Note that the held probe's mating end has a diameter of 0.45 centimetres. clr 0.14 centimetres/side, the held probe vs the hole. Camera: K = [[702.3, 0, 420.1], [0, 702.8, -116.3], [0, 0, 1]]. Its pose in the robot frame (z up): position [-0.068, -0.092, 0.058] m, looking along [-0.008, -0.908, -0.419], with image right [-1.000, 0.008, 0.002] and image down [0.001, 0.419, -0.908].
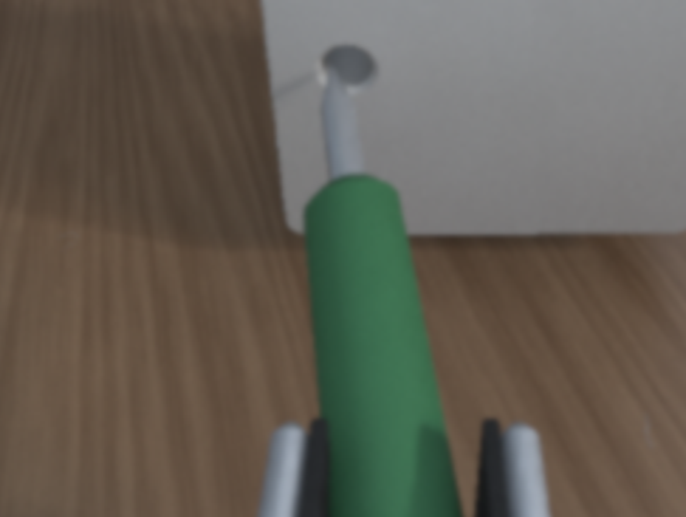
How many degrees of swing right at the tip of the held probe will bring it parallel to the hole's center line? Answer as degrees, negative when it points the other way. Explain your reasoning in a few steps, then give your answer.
Tip at (331, 67)
30 mm back along its center line: (363, 287)
If it were straight, that would be at (300, 260)
The difference has a component of 67.2 px right
At about 9.59 px/mm, that's 67.2 / 9.59 = 7.0 mm
Its back end leans asin(7.0 / 30) = 13° that way, so its tip points left
So: 13
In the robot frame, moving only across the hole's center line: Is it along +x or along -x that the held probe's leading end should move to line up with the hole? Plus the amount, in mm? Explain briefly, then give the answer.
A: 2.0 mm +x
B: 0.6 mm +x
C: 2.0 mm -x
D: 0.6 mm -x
Move right ≈ 2.1 mm, along [-0.99, 0.00, -0.16]
Move to the far side ≈ 0.3 mm, along [0.16, 0.00, -0.99]
x: 2.1 × -0.99 + 0.3 × 0.16 = -2.0 mm
So: C
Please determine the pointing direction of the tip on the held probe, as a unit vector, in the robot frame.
[0.20, -0.96, 0.19]
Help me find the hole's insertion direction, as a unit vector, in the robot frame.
[0.00, -1.00, 0.00]
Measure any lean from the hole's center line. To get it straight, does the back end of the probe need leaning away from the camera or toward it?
Toward the camera
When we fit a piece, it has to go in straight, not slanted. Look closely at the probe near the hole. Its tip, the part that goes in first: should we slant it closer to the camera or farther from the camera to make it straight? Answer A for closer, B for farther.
B
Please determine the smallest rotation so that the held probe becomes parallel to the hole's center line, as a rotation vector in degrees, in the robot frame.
[11, 0, -12]
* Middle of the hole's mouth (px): (346, 70)
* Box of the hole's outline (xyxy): [320, 49, 372, 90]
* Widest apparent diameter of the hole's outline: 52 px
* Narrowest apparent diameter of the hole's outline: 41 px
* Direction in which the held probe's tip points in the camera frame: [-0.21, -0.58, 0.79]
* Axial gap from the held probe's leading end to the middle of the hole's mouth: 0.2 mm
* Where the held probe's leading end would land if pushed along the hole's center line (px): (331, 66)
